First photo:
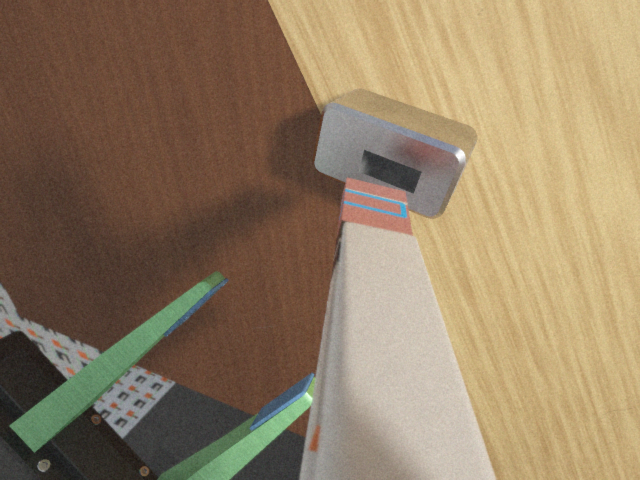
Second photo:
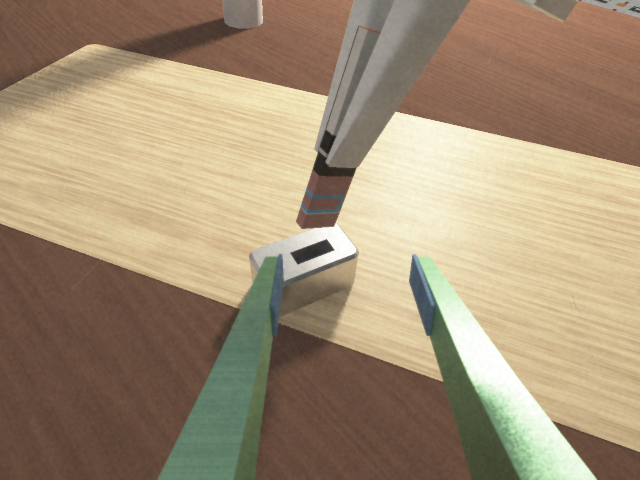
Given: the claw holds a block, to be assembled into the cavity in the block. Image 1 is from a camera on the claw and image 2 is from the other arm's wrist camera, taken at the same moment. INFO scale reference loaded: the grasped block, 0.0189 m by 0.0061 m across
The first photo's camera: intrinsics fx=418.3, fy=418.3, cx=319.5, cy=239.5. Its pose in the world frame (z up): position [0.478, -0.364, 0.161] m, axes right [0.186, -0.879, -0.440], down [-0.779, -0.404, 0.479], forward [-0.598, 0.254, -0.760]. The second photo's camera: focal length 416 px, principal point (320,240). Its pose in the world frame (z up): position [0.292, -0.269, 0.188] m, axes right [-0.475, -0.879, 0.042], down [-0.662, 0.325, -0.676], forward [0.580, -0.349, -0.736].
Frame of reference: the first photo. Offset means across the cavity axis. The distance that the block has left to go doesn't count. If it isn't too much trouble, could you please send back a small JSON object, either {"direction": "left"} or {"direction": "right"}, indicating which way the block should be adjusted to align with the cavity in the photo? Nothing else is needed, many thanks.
{"direction": "left"}
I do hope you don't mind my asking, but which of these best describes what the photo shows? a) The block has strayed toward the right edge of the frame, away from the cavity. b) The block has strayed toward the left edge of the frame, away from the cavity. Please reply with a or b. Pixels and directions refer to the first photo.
a
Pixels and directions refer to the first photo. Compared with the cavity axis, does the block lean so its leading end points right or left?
left
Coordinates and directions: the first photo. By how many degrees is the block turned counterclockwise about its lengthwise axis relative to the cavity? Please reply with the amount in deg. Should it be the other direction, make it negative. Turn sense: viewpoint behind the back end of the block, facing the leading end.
0
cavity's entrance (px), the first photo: (388,171)
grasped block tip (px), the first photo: (373,192)
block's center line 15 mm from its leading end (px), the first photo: (373,214)
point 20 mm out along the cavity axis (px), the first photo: (369,194)
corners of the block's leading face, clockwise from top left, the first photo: (347,177), (405,191), (399,207), (342,194)
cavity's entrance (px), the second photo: (312,251)
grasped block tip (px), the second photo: (315,224)
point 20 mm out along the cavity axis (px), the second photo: (313,224)
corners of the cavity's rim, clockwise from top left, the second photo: (289,252), (326,238), (335,250), (297,264)
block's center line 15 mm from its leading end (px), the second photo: (324,198)
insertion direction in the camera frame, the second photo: [-0.04, 0.68, 0.74]
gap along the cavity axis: 18.8 mm
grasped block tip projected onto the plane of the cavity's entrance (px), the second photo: (313,250)
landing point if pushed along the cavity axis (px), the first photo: (391,171)
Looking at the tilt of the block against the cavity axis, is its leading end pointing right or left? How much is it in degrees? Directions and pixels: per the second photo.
14° left
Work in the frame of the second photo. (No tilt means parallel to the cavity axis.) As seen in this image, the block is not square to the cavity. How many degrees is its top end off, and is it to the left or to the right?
14 degrees, to the right
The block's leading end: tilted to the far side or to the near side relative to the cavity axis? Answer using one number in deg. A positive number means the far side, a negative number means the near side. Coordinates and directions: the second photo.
-14
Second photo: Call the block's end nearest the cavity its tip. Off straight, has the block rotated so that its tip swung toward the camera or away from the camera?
Toward the camera
